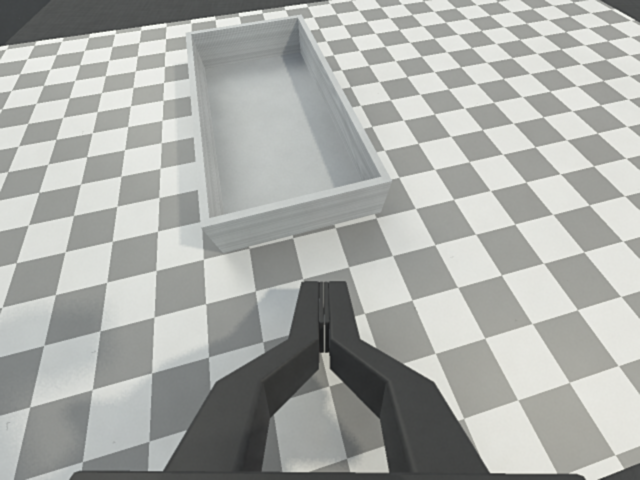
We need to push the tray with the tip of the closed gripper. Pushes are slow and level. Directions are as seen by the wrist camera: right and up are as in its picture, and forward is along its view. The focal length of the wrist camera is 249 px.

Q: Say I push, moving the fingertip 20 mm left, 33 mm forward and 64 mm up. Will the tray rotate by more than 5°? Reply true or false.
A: false

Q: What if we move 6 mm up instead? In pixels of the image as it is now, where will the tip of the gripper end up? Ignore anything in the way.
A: [323, 283]
